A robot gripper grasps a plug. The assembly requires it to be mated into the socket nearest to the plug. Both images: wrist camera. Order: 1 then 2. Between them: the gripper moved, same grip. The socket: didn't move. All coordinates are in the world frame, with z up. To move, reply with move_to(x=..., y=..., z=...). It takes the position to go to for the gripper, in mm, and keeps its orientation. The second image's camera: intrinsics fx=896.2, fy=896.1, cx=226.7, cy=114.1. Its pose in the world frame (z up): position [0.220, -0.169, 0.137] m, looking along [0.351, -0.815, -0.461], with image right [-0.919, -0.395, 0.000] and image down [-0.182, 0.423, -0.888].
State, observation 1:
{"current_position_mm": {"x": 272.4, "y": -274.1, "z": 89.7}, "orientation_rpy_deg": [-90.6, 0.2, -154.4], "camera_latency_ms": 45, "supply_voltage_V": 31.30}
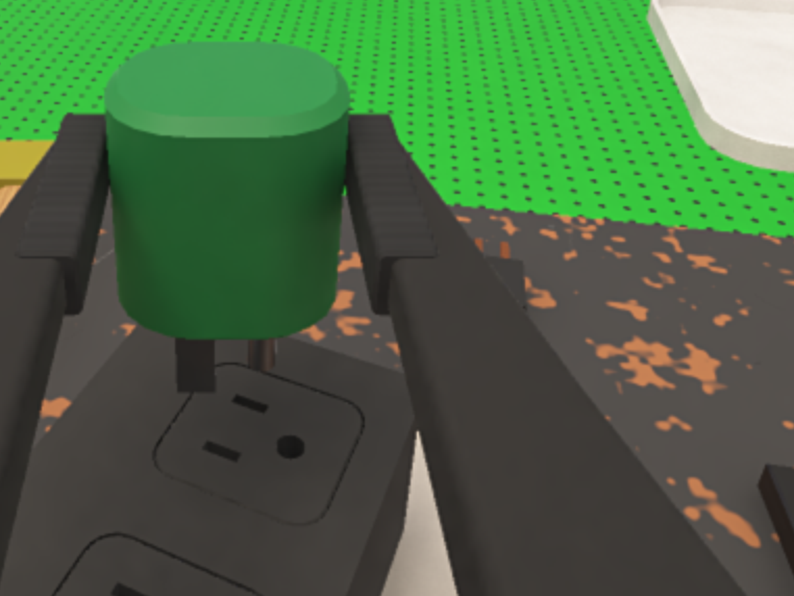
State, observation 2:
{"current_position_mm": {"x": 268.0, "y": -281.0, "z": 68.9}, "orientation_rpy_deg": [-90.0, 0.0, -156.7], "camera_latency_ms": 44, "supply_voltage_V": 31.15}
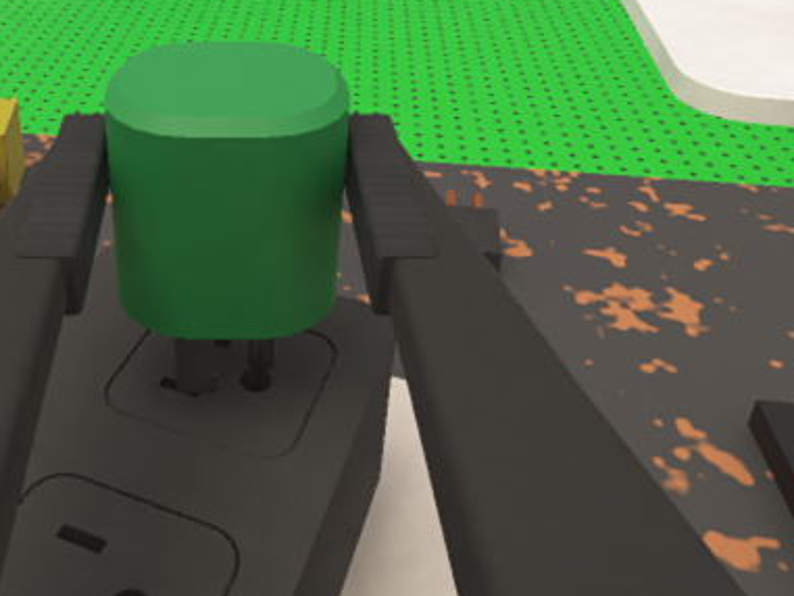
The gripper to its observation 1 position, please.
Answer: move_to(x=272.4, y=-274.1, z=89.7)
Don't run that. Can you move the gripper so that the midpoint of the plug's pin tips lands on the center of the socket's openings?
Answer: move_to(x=268.0, y=-279.5, z=68.8)
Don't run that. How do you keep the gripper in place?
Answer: move_to(x=268.0, y=-281.0, z=68.9)
